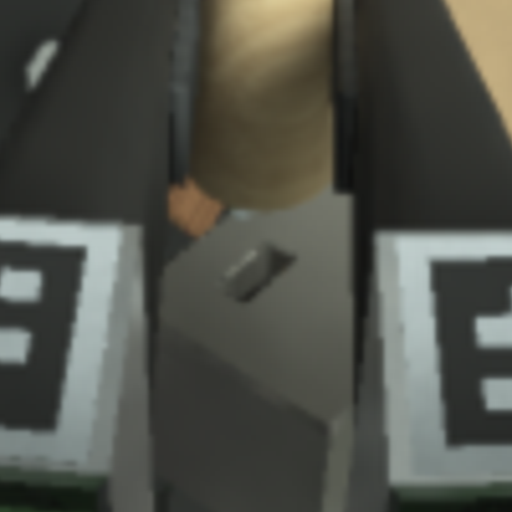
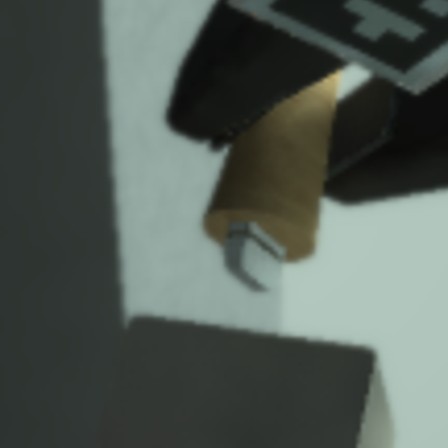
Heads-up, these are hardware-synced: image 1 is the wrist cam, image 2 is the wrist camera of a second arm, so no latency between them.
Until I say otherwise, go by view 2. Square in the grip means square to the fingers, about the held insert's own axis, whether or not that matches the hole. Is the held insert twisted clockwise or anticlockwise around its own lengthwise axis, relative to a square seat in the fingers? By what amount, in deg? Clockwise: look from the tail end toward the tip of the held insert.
30° anticlockwise
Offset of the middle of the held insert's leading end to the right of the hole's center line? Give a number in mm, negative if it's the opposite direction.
0
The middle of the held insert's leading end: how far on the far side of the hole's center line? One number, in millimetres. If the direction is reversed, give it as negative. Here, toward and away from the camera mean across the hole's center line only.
0
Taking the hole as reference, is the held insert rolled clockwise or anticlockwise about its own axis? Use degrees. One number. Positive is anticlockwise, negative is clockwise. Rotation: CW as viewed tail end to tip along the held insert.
-22
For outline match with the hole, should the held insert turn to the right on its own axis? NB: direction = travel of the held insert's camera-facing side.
Yes
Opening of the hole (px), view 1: (256, 271)
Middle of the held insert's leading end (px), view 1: (259, 203)
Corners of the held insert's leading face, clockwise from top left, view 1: (225, 204), (281, 185), (294, 201), (238, 221)
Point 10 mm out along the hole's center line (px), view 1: (260, 198)
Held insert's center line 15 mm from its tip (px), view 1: (264, 78)
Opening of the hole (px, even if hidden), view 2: (228, 360)
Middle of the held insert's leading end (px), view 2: (247, 280)
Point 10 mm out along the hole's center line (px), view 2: (249, 276)
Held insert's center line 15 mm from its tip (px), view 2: (276, 162)
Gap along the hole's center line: 9 mm
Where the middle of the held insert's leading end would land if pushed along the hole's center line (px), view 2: (228, 360)
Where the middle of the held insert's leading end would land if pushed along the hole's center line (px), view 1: (256, 271)
